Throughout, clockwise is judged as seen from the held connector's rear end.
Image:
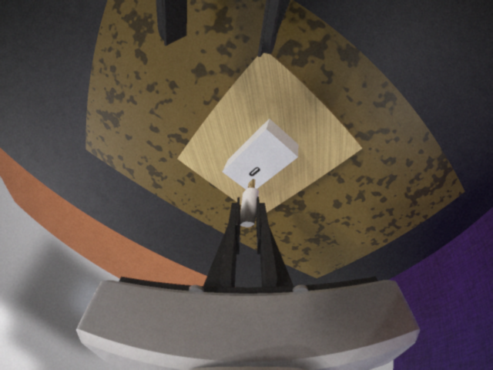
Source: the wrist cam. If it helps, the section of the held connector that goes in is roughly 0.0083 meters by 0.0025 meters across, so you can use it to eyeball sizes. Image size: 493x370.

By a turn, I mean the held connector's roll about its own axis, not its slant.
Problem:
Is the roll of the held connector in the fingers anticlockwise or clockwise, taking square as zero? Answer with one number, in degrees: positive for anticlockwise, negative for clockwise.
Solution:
-21
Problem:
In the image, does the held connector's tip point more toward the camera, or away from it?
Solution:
Away
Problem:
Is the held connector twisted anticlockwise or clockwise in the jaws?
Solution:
Clockwise
